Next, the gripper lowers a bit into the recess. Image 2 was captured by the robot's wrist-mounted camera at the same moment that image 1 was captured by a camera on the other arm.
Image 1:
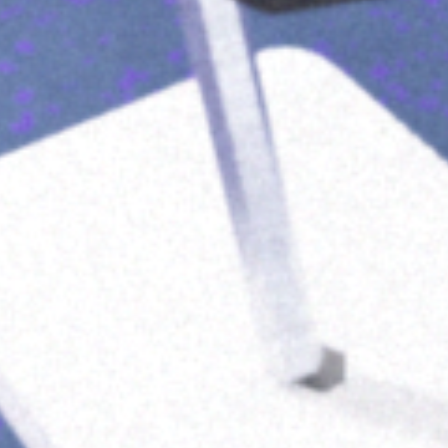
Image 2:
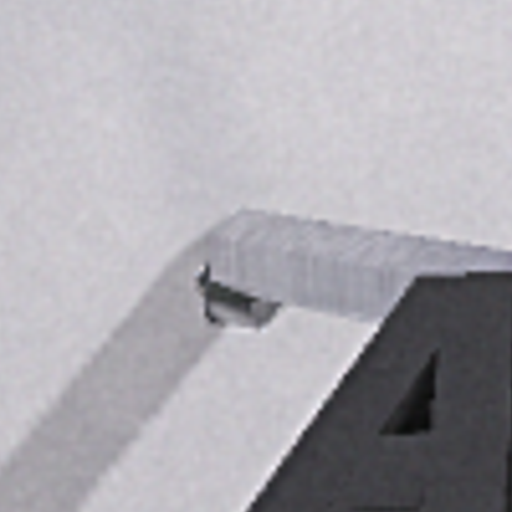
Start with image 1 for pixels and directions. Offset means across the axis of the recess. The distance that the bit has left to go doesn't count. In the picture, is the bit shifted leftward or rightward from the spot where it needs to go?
It's shifted leftward.
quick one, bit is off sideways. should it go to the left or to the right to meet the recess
to the right
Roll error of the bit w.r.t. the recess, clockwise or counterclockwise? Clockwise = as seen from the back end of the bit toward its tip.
clockwise
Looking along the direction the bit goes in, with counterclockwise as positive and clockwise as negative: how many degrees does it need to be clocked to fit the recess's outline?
14°
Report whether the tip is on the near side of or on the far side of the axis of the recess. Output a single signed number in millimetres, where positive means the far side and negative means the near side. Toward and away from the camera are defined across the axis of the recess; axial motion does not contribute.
-1.0
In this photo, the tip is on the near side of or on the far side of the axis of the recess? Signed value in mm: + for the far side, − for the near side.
-1.0
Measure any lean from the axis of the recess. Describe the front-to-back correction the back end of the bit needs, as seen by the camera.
Leaning toward the camera
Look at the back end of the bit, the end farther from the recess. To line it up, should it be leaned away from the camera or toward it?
Toward it
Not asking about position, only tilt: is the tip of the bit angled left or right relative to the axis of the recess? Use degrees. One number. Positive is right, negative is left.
12
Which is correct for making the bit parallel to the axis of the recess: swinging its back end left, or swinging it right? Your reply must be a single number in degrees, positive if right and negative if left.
12
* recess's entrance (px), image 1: (319, 365)
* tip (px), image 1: (294, 367)
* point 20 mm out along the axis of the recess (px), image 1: (322, 178)
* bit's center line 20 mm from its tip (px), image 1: (243, 142)
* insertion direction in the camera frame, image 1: [0.02, 0.79, 0.61]
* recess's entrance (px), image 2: (246, 285)
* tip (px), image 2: (242, 250)
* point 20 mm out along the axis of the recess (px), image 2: (290, 381)
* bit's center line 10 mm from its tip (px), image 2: (322, 266)
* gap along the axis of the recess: 0.8 mm
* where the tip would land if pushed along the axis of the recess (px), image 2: (241, 247)
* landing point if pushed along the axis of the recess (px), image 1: (294, 374)
